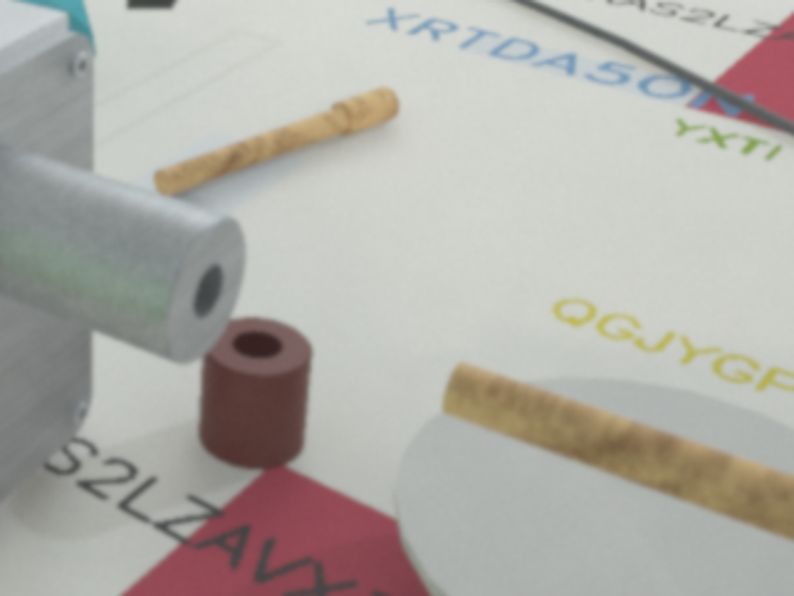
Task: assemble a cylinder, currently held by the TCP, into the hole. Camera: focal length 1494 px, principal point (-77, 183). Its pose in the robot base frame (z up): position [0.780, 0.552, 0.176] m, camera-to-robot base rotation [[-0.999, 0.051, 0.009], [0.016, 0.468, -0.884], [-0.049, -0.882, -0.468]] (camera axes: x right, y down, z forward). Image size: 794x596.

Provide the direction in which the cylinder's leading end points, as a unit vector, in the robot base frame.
[0.76, -0.65, 0.00]
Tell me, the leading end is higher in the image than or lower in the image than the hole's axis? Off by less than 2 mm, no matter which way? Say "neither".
neither
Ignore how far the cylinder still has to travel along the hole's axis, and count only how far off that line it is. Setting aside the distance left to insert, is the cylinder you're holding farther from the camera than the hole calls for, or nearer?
Nearer
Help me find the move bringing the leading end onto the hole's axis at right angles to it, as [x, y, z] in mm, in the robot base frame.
[-1.5, -1.8, -0.2]
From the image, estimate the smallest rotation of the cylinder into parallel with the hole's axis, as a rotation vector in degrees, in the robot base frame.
[0, 0, 0]
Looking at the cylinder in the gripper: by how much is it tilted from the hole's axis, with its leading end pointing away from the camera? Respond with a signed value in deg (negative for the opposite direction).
0
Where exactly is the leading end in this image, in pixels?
(453, 387)
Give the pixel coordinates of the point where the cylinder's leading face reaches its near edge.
(446, 385)
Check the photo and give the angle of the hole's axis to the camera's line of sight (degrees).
66°
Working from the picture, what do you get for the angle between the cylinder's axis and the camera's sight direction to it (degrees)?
75°
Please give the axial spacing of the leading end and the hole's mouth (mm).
35.9 mm
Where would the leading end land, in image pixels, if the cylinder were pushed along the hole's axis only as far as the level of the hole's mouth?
(199, 297)
